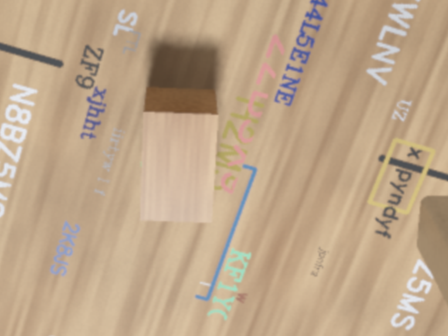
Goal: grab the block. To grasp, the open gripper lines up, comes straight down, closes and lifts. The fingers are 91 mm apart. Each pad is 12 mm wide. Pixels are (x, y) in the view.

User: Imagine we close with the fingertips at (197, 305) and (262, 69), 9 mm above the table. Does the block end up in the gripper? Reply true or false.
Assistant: false
